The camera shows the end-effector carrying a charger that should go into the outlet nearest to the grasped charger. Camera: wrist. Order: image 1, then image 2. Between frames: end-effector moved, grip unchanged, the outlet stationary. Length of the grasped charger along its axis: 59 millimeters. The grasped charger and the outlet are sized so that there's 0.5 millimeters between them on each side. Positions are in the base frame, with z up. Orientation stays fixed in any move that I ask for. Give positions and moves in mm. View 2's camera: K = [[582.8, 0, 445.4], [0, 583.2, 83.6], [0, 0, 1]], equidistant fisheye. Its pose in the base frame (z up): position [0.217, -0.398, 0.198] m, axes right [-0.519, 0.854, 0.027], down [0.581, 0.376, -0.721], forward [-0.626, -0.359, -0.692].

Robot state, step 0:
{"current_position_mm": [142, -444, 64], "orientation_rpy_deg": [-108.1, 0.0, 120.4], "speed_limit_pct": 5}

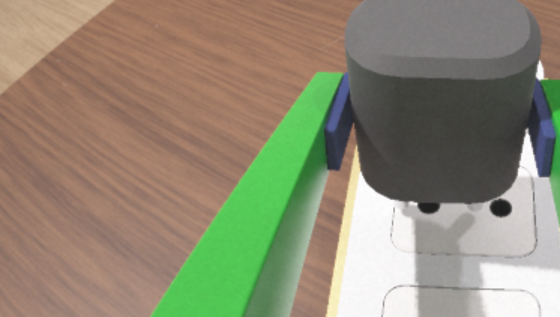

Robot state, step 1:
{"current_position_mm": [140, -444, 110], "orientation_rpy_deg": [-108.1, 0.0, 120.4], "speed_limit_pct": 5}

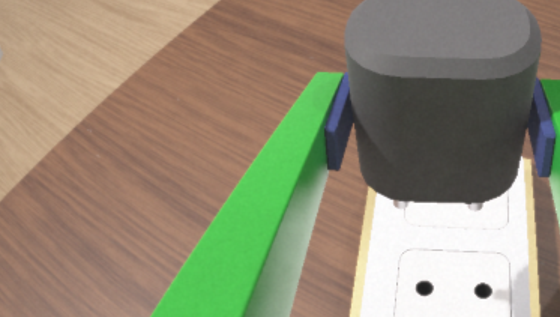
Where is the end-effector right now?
[140, -444, 110]
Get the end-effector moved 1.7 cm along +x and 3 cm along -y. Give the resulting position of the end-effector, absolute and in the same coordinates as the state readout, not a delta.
[157, -474, 110]
